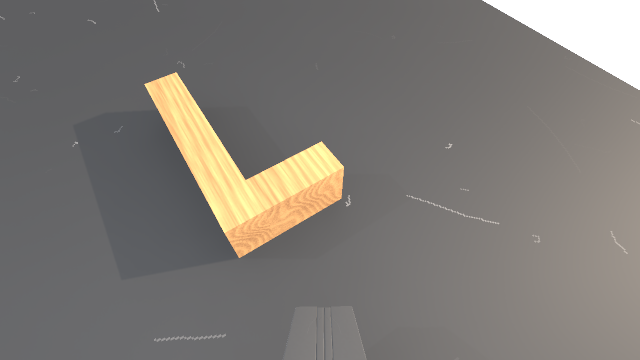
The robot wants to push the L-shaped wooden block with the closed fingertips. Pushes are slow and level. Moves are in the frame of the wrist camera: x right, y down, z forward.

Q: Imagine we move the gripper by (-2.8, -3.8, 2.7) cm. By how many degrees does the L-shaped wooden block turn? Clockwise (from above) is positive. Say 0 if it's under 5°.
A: 0

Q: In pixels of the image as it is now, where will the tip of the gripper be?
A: (242, 191)

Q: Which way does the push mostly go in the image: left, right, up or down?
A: up

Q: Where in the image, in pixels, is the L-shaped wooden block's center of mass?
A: (228, 164)

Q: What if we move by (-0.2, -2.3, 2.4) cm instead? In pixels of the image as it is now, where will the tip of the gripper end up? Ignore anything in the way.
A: (316, 237)

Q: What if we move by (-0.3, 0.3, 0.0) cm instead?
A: (314, 350)

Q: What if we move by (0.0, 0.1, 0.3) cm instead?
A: (324, 338)
